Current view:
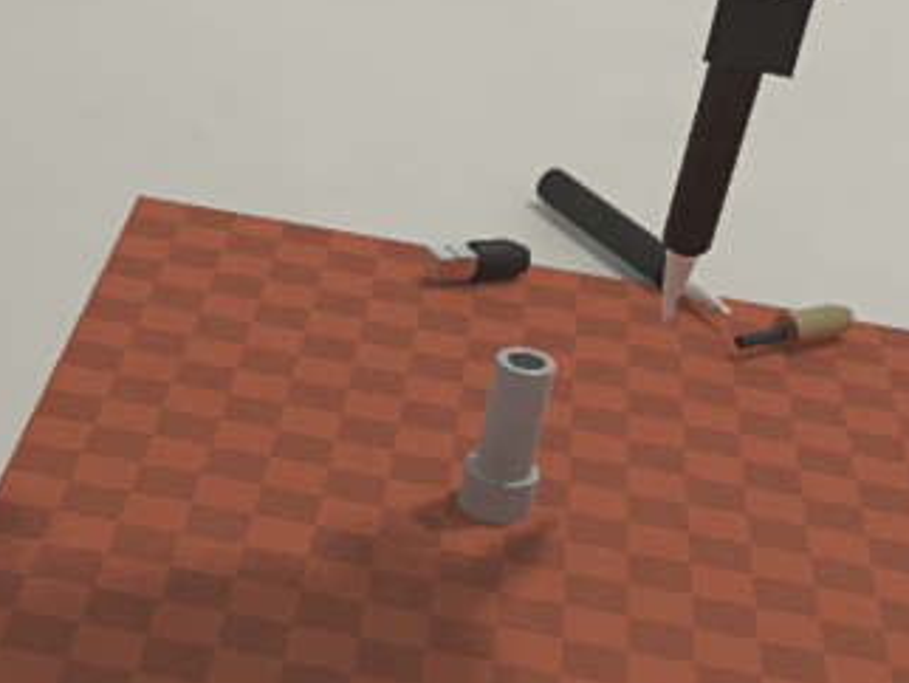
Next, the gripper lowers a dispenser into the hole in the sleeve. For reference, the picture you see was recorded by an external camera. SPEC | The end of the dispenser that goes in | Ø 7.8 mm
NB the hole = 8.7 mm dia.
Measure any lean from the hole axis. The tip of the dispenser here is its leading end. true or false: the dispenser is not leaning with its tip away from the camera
false

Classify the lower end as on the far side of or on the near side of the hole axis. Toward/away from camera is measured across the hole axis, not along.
Far side

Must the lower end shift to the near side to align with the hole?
Yes

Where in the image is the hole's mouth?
(526, 361)

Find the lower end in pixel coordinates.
(663, 321)

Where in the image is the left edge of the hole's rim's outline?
(507, 356)

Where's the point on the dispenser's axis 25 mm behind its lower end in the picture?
(685, 244)

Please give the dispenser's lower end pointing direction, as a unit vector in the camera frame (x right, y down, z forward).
[0.00, 0.51, 0.86]

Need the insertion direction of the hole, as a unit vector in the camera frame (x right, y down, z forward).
[-0.11, 0.82, 0.56]

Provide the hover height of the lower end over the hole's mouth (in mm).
9.7

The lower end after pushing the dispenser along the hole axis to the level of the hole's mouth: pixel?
(653, 360)

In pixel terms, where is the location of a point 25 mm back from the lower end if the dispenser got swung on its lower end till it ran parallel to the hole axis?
(690, 216)
